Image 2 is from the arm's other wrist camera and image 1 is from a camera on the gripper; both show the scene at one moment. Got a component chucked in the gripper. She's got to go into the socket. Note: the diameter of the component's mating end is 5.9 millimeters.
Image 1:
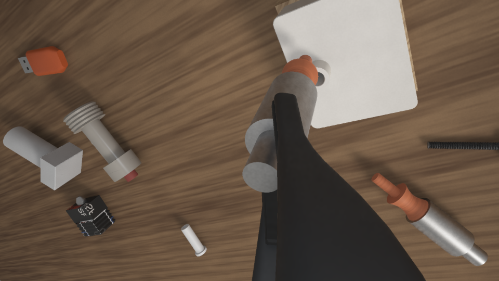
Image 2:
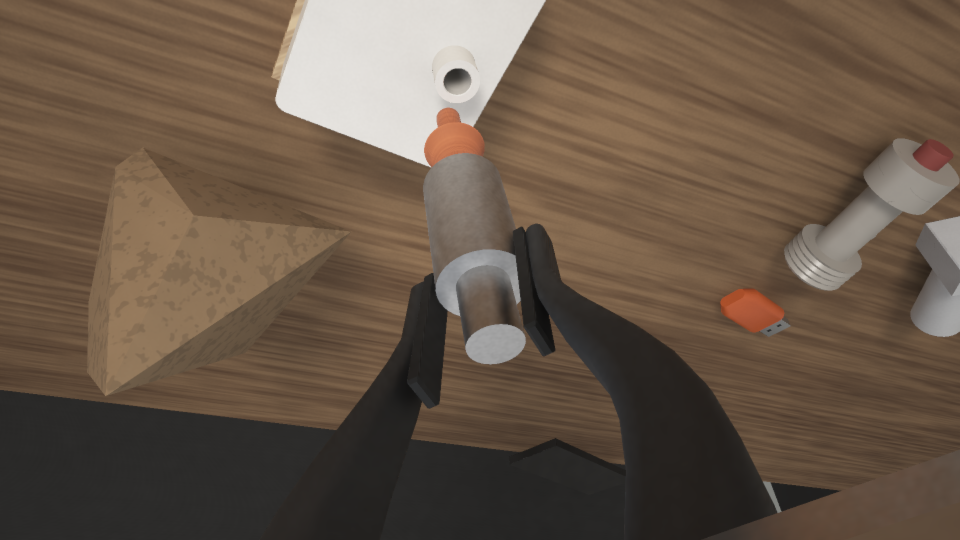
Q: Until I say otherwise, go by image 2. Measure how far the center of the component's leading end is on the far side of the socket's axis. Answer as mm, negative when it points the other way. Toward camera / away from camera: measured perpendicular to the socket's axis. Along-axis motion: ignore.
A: 8.6
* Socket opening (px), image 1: [316, 79]
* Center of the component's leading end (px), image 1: [305, 61]
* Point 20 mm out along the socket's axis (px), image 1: [310, 101]
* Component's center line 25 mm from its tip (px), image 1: [295, 87]
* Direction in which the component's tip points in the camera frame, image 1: [0.28, -0.58, 0.77]
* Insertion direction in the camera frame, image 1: [0.28, -0.58, 0.77]
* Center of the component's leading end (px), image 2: [447, 117]
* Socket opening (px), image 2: [457, 82]
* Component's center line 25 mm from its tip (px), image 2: [459, 173]
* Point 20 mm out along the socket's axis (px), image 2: [468, 123]
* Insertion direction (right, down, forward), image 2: [-0.14, -0.67, 0.73]
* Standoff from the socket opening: 0.1 mm
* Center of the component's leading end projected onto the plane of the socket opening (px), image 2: [447, 117]
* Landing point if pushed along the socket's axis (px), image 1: [305, 61]
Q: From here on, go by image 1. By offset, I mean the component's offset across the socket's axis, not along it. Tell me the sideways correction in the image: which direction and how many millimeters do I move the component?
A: Right, 7.0 mm
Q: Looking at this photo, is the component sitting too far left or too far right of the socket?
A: It's sitting too far left.
